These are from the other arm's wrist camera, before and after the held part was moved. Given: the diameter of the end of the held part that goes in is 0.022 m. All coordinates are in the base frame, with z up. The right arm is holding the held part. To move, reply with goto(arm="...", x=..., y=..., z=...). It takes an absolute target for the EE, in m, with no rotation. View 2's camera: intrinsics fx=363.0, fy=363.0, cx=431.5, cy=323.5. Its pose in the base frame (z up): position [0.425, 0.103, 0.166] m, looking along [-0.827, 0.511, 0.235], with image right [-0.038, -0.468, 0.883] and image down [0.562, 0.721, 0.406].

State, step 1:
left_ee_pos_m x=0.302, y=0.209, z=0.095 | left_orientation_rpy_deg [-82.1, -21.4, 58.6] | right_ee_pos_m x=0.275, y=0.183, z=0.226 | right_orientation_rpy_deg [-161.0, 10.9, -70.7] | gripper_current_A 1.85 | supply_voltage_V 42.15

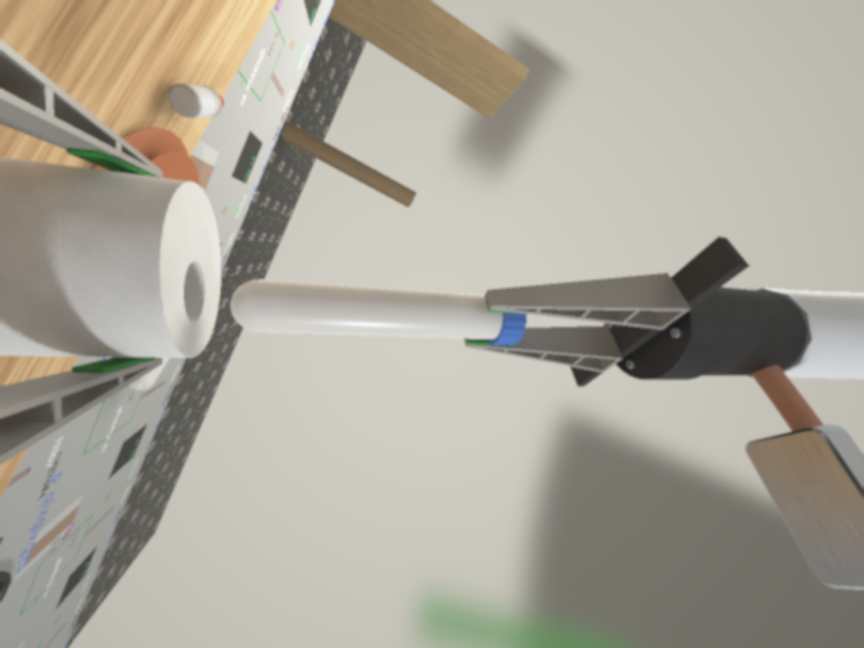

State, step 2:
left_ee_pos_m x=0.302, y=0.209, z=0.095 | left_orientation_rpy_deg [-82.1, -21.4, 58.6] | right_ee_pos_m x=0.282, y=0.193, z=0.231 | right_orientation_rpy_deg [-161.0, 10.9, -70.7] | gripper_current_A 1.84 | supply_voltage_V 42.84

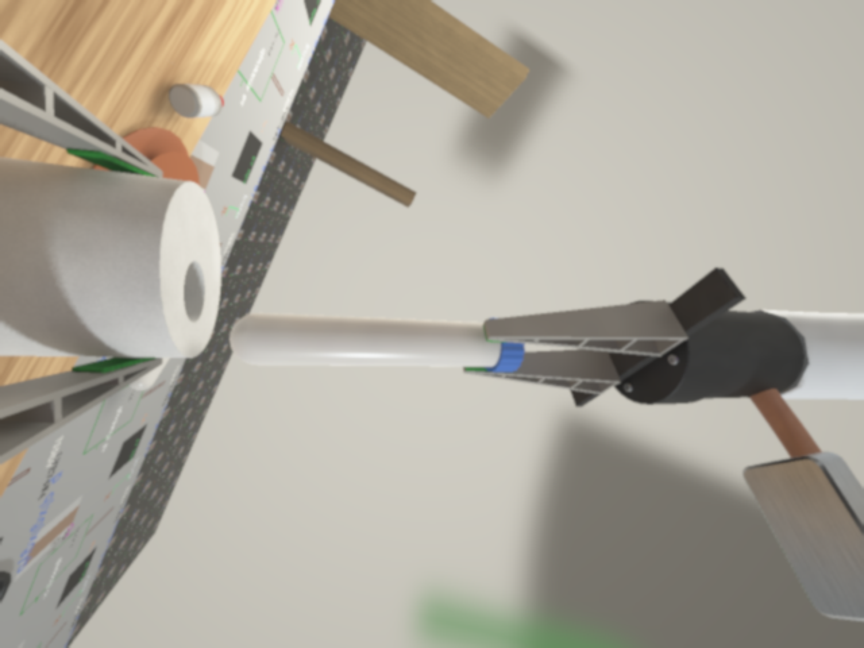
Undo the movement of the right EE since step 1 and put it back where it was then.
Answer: goto(arm="right", x=0.275, y=0.183, z=0.226)
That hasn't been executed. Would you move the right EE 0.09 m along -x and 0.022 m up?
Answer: goto(arm="right", x=0.192, y=0.193, z=0.253)
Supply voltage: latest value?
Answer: 42.84 V
